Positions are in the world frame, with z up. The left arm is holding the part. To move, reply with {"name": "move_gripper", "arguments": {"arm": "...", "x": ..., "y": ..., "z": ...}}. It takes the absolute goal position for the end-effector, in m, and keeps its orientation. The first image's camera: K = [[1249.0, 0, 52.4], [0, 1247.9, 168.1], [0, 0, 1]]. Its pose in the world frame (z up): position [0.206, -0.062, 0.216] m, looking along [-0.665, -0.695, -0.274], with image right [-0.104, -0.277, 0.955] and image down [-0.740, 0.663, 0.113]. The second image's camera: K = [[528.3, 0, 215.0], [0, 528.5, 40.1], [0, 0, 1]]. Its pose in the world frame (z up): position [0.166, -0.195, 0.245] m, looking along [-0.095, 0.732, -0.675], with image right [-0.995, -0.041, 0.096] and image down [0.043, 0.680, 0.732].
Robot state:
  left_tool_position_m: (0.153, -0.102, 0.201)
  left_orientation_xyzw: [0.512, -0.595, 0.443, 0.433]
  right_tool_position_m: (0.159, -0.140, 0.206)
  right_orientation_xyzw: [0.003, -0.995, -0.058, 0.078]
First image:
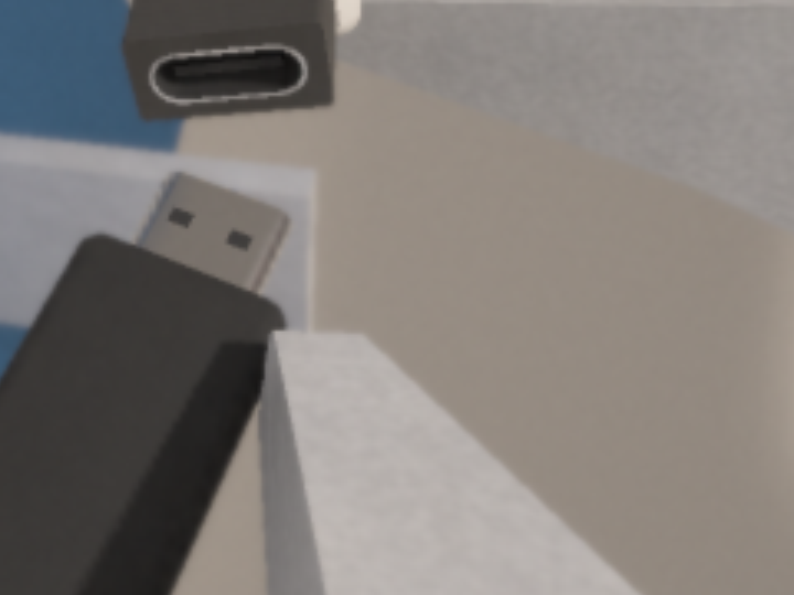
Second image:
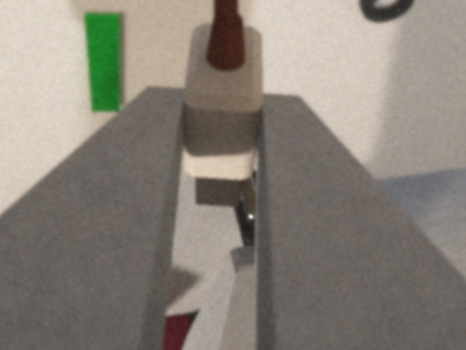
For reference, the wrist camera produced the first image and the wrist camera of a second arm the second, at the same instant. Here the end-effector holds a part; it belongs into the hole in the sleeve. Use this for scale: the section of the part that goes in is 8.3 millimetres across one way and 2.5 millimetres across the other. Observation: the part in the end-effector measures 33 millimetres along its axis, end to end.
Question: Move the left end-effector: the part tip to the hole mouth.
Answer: {"name": "move_gripper", "arguments": {"arm": "left", "x": 0.158, "y": -0.108, "z": 0.200}}
